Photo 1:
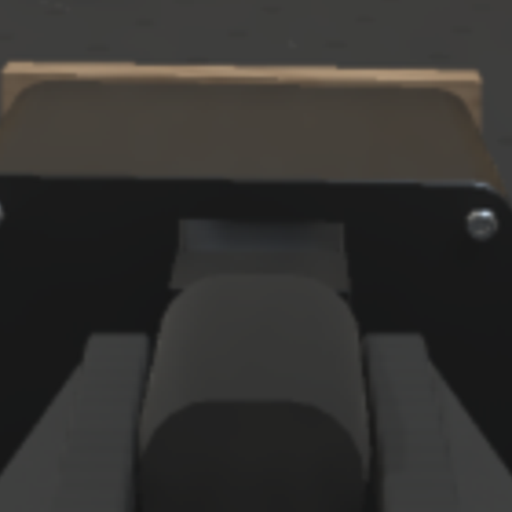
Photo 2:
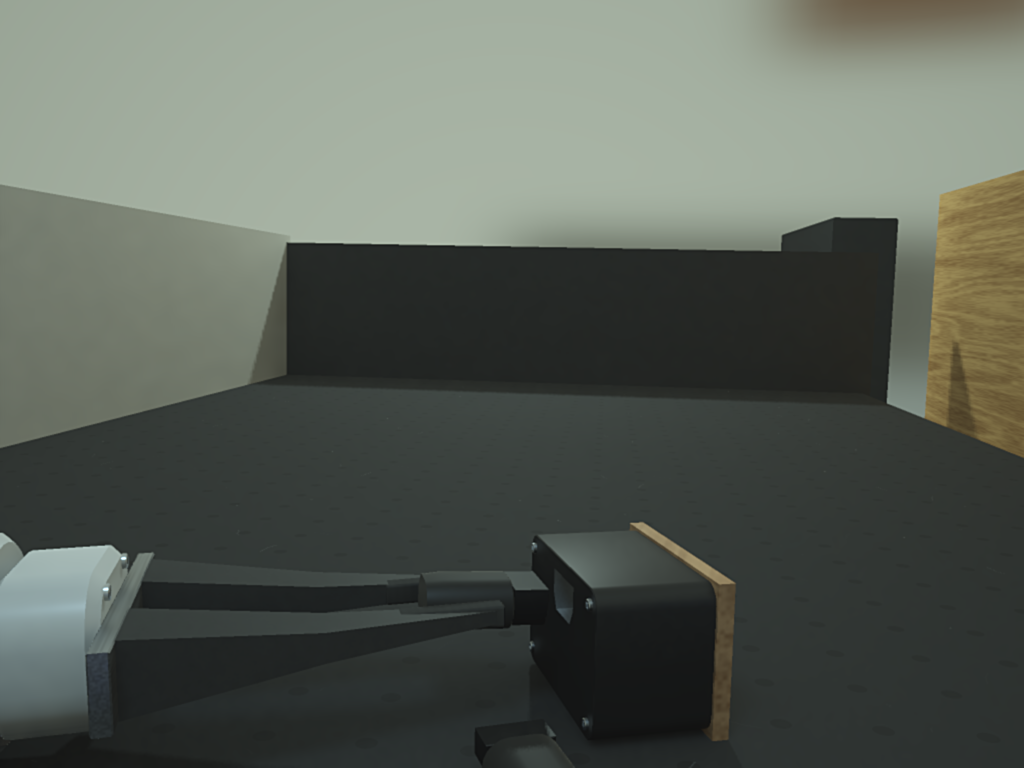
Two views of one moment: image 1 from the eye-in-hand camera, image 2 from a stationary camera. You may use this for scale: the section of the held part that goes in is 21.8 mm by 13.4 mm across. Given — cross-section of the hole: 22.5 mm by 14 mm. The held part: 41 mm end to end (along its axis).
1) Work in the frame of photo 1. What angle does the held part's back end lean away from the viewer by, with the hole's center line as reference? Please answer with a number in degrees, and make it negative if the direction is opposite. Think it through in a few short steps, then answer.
If it were straight, the held part would be seen about 25° from end-on
It's seen about 23° from end-on
Its back end leans 25 - 23 = 2° toward the viewer, so its leading end points away from the viewer
=> -2

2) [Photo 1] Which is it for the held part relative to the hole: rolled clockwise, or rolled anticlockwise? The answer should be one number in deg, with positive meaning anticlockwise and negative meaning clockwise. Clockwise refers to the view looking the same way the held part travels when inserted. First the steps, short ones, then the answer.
Across its leading end, its midline runs from (177, 301) to (345, 303)
Matched to the hole, that would run from (177, 300) to (345, 305)
So it's rolled about 1° anticlockwise
=> 1

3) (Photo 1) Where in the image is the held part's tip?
(261, 302)

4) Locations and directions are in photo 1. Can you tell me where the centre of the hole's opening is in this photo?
(261, 272)

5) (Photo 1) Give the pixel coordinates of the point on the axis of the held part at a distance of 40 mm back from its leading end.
(252, 475)

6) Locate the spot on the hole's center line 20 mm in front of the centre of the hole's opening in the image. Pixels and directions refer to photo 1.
(260, 346)

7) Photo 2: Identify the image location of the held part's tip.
(539, 598)

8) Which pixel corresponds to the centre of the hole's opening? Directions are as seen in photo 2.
(563, 597)

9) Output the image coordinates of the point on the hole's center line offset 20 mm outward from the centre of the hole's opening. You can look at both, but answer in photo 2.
(508, 600)

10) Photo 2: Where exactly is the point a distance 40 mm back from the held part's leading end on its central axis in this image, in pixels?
(426, 600)

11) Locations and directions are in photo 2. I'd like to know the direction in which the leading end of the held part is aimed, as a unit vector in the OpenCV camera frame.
[0.97, 0.04, 0.23]

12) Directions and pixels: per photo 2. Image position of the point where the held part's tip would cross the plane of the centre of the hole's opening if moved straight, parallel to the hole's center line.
(563, 597)

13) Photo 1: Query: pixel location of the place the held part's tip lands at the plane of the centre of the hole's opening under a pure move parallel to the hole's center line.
(262, 273)

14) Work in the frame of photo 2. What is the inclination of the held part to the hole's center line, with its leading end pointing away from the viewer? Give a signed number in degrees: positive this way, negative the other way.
0
